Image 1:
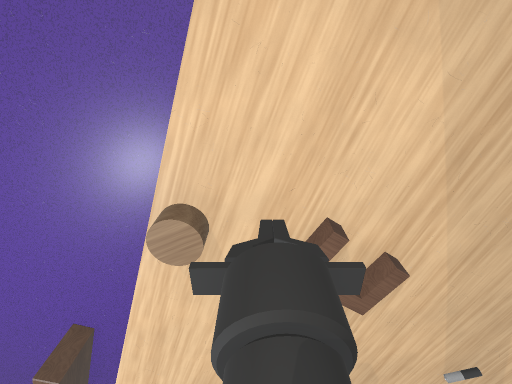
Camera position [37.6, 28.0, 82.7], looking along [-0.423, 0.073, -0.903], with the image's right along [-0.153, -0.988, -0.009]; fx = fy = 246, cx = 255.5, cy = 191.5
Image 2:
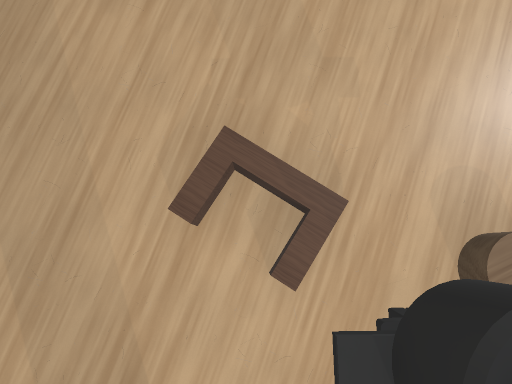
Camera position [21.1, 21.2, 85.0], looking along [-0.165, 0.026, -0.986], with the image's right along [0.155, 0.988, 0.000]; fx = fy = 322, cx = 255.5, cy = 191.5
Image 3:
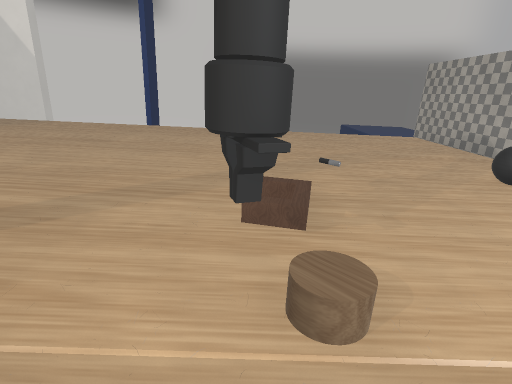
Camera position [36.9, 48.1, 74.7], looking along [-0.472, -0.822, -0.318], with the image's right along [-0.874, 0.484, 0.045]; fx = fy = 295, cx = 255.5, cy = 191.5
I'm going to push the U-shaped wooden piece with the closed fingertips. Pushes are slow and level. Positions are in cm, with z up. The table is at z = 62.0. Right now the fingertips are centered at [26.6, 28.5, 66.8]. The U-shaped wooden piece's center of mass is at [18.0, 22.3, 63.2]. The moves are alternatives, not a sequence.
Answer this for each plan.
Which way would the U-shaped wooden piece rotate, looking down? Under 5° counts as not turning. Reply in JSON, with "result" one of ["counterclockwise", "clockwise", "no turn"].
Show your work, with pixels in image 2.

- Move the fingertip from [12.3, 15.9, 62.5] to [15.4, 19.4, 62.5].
Center of mass: [264, 197]
Path: [164, 137] to [217, 170]
The line of the push goes through the center of mass.
That leaves almost no lever to turn it.
Answer: {"result": "no turn"}

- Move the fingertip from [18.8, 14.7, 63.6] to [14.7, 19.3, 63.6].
Center of mass: [264, 197]
Path: [152, 226] to [213, 157]
Looking along the push, its line passes 4.4 cm left of the center of mass.
Pushing on the left turns it clockwise.
Answer: {"result": "clockwise"}

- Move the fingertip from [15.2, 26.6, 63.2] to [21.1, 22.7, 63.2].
Center of mass: [264, 197]
Path: [318, 150] to [277, 242]
Looking along the push, its line passes 2.0 cm left of the center of mass.
Pushing on the left turns it clockwise.
Answer: {"result": "clockwise"}

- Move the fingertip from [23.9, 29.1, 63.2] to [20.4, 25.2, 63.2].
Center of mass: [264, 197]
Path: [380, 269] to [311, 226]
Looking along the push, its line passes 0.1 cm right of the center of mass.
That leaves almost no lever to turn it.
Answer: {"result": "no turn"}

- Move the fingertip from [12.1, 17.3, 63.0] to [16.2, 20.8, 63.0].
Center of mass: [264, 197]
Path: [182, 128] to [238, 176]
The line of the push goes through the center of mass.
That leaves almost no lever to turn it.
Answer: {"result": "no turn"}

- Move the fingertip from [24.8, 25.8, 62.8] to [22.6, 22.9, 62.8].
Center of mass: [264, 197]
Path: [332, 291] to [283, 265]
Looking along the push, its line passes 3.4 cm left of the center of mass.
Pushing on the left turns it clockwise.
Answer: {"result": "clockwise"}
